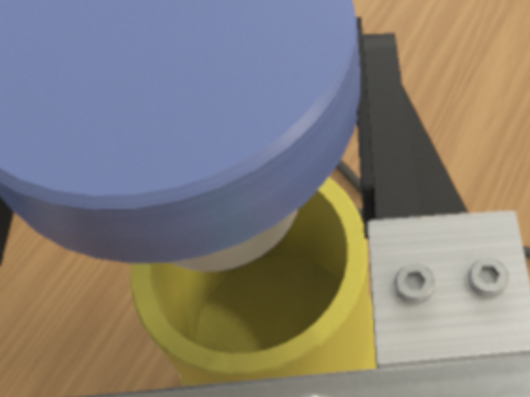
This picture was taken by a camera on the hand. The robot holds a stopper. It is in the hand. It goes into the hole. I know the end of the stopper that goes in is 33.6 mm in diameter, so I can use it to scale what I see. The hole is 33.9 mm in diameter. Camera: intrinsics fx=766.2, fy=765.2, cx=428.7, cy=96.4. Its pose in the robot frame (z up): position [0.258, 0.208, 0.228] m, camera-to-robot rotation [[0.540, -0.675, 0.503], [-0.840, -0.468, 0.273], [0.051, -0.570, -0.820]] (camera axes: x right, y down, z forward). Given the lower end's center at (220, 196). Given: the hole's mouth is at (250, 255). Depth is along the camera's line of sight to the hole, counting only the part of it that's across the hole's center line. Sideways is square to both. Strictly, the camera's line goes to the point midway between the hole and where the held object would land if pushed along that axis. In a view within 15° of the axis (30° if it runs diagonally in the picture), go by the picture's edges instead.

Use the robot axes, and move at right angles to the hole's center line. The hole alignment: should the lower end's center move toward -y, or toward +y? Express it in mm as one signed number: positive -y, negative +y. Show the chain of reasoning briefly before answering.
Move to the right ≈ 1.4 mm, along [0.85, -0.53, 0.00]
Move further from the camera ≈ -3.9 mm, along [0.53, 0.85, 0.00]
y: 1.4 × -0.53 + -3.9 × 0.85 = -4.1 mm
Answer: 4.1

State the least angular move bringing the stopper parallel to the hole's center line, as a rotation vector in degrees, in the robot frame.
[2, -1, 0]

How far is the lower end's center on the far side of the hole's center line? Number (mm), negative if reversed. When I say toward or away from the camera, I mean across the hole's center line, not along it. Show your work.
Lower end at (220, 196), hole at (250, 255)
Gap along the axis ≈ 16.4 mm
Pushed straight in, it lands at (236, 239)
Its miss has a component of 20.3 px further from the camera
Scale that way ≈ 5.16 px/mm
Offset = 20.3 / 5.16 = 3.9 mm
Answer: 3.9

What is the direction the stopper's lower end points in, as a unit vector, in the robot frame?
[-0.01, -0.03, -1.00]

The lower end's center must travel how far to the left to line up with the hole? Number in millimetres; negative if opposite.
-1.4

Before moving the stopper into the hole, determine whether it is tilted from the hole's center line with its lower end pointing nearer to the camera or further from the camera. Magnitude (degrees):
2° nearer

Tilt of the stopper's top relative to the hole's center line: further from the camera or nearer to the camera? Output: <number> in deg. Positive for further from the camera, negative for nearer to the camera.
2

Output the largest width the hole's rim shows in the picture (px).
203

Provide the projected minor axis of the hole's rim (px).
176

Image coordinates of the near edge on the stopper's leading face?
(244, 264)

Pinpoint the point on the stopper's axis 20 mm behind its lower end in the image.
(192, 125)

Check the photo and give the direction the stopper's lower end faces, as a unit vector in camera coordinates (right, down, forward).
[-0.03, 0.59, 0.81]

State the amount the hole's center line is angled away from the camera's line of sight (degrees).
25

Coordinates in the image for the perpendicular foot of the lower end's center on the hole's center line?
(236, 213)
